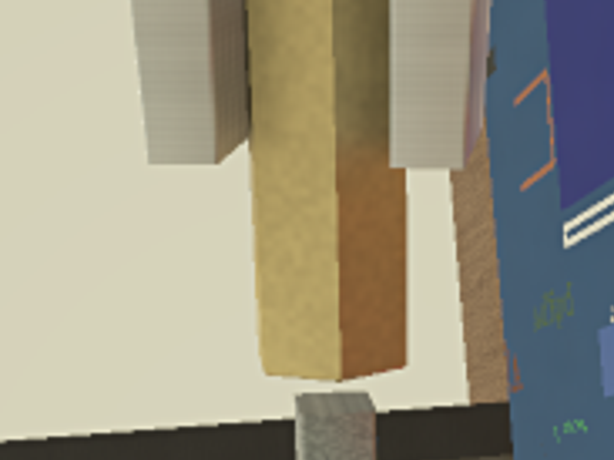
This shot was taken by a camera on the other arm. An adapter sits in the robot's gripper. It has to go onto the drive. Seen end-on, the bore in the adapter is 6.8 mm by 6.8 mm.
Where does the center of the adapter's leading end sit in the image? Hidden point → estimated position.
[331, 361]
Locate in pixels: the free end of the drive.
[334, 402]
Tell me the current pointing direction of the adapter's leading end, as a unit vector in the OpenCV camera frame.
[0.02, 0.92, 0.39]
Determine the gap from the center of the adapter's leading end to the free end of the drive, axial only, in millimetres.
3.5
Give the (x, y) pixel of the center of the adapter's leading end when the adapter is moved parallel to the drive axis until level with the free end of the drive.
[332, 402]
